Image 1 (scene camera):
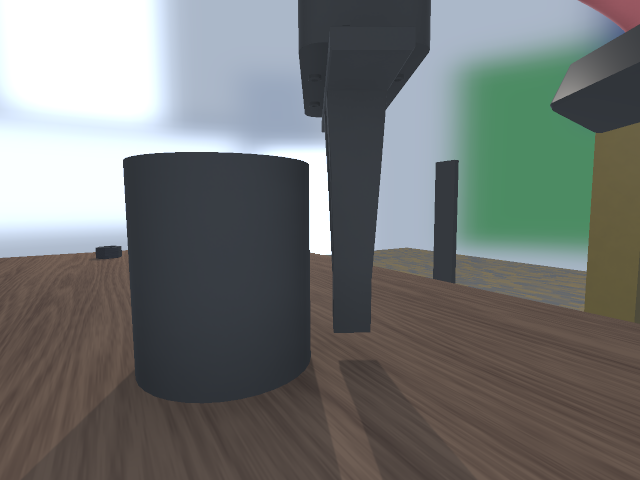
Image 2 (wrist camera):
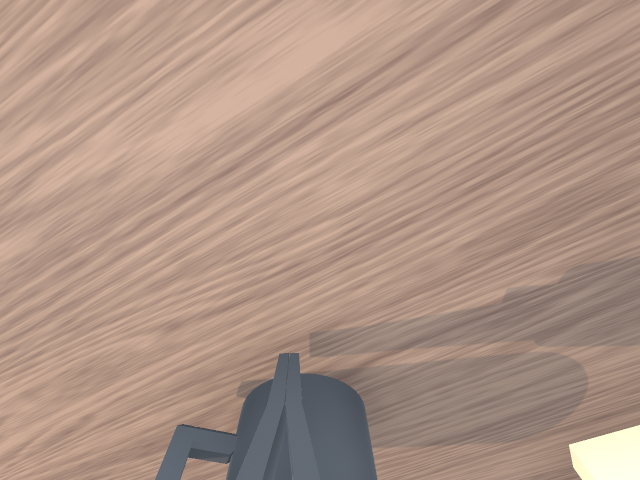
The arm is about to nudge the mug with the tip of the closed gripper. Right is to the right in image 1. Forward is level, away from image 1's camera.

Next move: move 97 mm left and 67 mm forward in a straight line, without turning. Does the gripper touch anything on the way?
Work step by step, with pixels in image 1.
Path of the gripper's tip: (351, 329) to (186, 293)
Height above the table: 10 mm to 10 mm
After 12 mm, a finger hits the mug at (306, 165).
Answer: Yes
